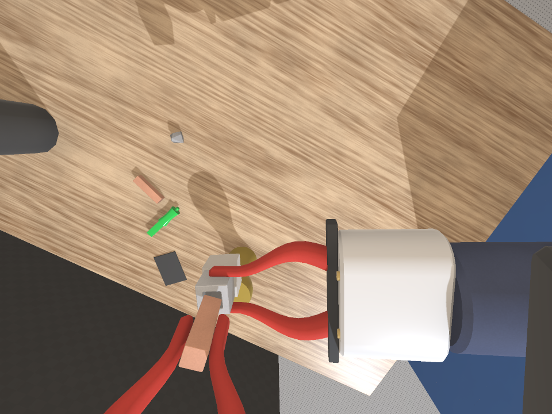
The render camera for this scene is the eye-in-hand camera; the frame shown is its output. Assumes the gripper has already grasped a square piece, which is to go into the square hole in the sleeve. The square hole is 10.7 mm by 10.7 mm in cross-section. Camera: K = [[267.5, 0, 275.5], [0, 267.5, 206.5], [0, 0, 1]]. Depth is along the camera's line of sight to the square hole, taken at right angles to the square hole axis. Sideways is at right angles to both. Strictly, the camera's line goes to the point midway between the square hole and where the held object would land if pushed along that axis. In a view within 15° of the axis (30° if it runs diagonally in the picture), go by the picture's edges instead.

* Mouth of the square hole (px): (212, 300)
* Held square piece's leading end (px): (210, 304)
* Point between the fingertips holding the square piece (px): (206, 318)
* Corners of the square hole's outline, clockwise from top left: (202, 292), (220, 291), (222, 308), (204, 309)
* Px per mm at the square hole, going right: 1.7
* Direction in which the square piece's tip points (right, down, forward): [-0.07, -0.17, 0.98]
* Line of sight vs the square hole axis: 32.6°
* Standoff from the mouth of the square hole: 4.4 mm
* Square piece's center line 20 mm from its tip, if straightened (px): (201, 327)
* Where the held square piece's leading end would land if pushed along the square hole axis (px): (212, 300)
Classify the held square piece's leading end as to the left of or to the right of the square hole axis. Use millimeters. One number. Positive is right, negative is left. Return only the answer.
0.0
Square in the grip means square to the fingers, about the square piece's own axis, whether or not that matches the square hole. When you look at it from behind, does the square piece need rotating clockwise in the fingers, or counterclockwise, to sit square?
counterclockwise
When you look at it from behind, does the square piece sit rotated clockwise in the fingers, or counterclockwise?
clockwise
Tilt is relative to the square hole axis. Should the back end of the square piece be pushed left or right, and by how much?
Left, 3.1°
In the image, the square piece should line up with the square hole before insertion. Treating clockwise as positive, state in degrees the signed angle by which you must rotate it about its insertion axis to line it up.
-22.0°
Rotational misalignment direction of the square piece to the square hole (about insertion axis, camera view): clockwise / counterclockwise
clockwise
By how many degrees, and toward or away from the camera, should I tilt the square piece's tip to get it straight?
2.7 degrees, toward the camera.
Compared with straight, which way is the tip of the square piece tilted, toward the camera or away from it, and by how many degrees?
Away from the camera, 2.7°
